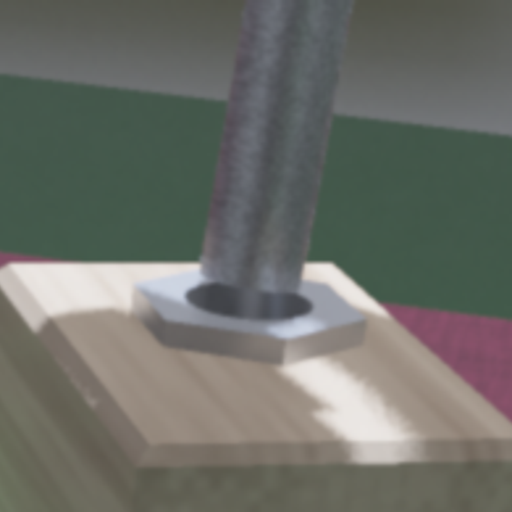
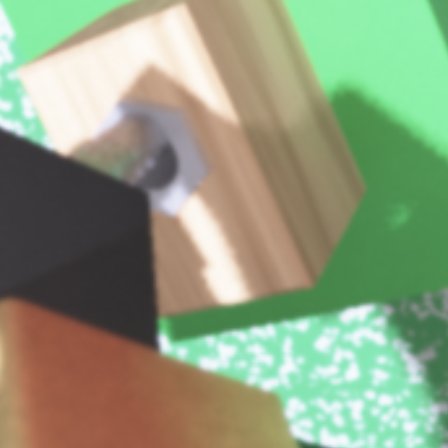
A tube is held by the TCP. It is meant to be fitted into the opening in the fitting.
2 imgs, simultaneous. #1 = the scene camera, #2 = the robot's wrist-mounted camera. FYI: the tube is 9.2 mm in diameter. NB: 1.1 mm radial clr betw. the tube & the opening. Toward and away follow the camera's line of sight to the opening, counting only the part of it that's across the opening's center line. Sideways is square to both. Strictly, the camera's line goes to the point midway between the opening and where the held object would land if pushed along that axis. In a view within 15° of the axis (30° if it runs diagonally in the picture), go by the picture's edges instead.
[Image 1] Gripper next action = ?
Swing the tube's back end 4° left and 7° towards the camera, pivoting on its leading end. Shift the tube 4 mm towards the camera. Then slide it straight in.
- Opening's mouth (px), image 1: (248, 300)
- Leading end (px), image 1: (249, 280)
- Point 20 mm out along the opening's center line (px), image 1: (272, 74)
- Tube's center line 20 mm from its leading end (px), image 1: (289, 54)
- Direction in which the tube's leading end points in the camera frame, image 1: [-0.15, 0.94, 0.30]
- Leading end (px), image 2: (140, 139)
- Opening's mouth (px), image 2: (145, 158)
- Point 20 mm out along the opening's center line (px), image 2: (87, 216)
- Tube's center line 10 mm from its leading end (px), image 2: (114, 159)
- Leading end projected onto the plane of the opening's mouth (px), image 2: (142, 137)
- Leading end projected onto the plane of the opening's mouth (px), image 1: (248, 288)
